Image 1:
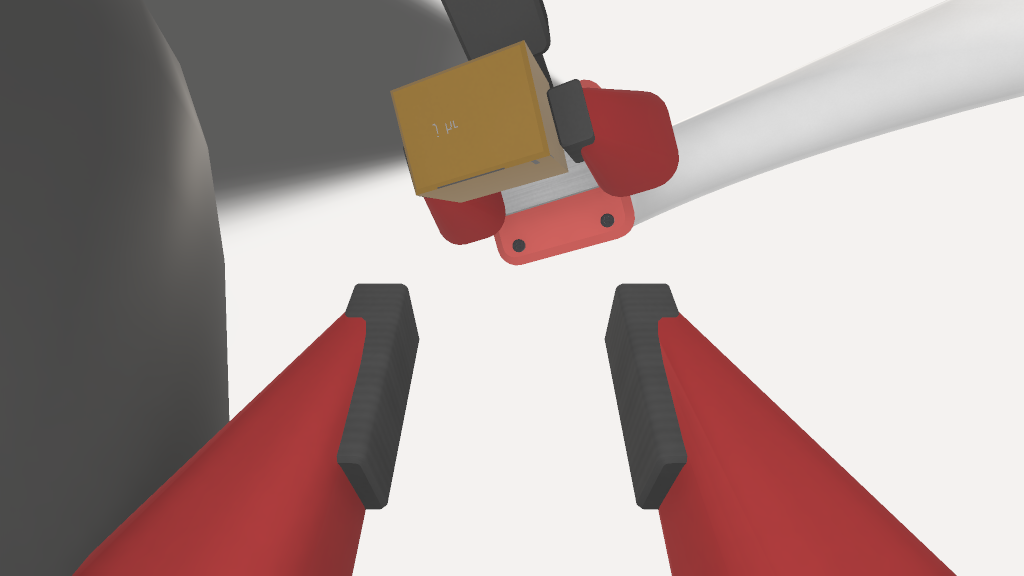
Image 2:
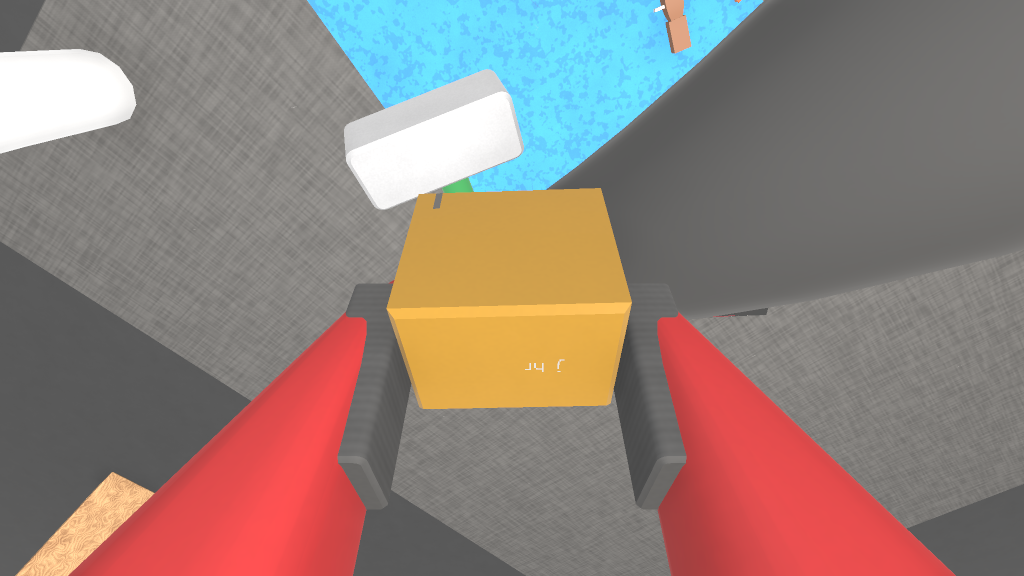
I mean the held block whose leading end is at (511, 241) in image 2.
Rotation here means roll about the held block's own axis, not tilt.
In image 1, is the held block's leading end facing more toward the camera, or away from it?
Toward

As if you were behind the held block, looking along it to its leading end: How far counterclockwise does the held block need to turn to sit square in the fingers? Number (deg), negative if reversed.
-2.1
